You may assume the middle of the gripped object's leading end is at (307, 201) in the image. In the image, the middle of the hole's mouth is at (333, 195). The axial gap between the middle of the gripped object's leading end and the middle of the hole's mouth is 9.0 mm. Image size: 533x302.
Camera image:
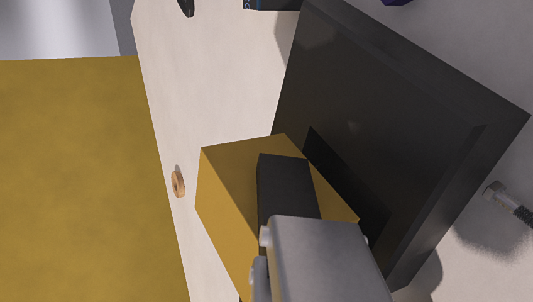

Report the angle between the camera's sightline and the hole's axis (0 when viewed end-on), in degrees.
53.6°

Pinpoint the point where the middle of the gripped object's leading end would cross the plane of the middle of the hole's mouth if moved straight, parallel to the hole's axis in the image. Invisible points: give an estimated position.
(325, 196)

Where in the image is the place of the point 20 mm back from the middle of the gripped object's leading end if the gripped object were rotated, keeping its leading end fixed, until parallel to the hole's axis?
(263, 212)

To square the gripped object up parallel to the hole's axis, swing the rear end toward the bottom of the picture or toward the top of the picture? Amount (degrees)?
up, 0.7°

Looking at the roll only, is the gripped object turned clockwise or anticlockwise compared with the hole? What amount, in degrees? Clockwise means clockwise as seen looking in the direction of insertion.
anticlockwise, 0.5°

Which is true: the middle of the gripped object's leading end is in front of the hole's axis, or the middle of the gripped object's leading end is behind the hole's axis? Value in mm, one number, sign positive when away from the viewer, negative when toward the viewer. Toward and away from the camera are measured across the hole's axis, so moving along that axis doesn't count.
5.2
